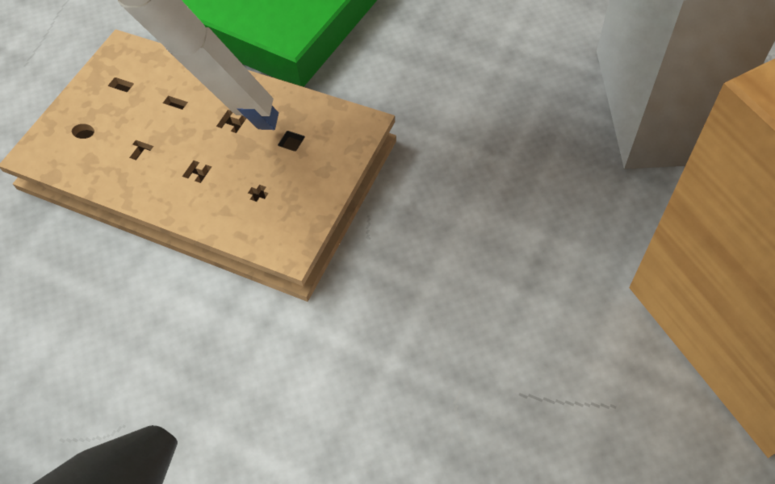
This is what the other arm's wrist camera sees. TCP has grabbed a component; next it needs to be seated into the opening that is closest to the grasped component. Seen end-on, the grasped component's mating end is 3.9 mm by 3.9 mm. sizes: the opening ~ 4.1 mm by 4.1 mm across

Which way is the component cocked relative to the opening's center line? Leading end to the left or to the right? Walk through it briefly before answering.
Leading end at (268, 121)
30 mm back along its center line: (189, 40)
If it were straight, that would be at (235, 1)
The difference has a component of 54.4 px to the left
At about 6.18 px/mm, that's 54.4 / 6.18 = 8.8 mm
Its top leans asin(8.8 / 30) = 17° that way, so its leading end points to the right
Final answer: Right
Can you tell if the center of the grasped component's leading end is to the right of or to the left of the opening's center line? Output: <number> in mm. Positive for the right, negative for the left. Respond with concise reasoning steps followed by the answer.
Leading end at (268, 121), opening at (291, 140)
Gap along the axis ≈ 4.2 mm
Pushed straight in, it lands at (272, 134)
Its miss has a component of 16.8 px to the left
Scale that way ≈ 4.98 px/mm
Offset = 16.8 / 4.98 = 3.4 mm
Final answer: -3.4
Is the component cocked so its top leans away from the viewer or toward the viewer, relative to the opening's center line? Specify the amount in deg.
Toward, 9°
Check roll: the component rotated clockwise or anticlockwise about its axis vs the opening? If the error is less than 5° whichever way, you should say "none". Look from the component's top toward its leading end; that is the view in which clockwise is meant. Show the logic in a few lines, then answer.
Across its leading end, its midline runs from (266, 130) to (270, 112)
Matched to the opening, that would run from (264, 130) to (272, 112)
So it's rolled about 12° anticlockwise
Final answer: Anticlockwise
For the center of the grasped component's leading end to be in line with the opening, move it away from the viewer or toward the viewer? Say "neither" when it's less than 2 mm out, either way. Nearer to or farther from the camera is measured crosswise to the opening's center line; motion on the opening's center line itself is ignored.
Toward
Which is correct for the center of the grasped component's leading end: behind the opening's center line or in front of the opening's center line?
Behind
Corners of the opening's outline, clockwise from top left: (287, 130), (305, 136), (295, 151), (277, 145)
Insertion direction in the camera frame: [0.05, 0.52, 0.85]
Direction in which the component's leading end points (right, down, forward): [0.29, 0.29, 0.91]
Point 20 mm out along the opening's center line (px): (274, 70)
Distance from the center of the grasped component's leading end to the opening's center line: 4.3 mm
